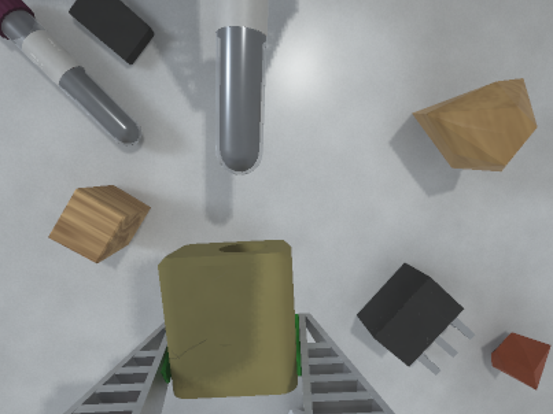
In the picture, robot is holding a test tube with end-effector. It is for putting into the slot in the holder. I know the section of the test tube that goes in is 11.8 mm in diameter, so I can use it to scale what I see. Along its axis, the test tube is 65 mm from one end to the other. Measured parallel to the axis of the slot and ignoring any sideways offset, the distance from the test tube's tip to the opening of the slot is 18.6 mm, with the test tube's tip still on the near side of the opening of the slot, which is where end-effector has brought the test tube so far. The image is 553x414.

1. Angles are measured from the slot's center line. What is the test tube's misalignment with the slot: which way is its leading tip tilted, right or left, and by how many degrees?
Left, 5.6 degrees
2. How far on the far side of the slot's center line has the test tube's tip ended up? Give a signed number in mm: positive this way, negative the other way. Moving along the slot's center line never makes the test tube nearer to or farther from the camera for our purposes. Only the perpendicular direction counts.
+3
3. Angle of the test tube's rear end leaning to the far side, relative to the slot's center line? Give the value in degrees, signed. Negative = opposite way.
-3.7
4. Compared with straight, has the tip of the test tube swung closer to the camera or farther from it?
farther
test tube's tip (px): x=239, y=174
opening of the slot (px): x=243, y=247
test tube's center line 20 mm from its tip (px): x=240, y=91
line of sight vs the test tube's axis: 88.3 degrees
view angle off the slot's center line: 79.8 degrees
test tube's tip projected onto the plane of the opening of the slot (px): x=244, y=245
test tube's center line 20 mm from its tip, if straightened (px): x=232, y=92
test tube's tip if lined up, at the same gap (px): x=237, y=174
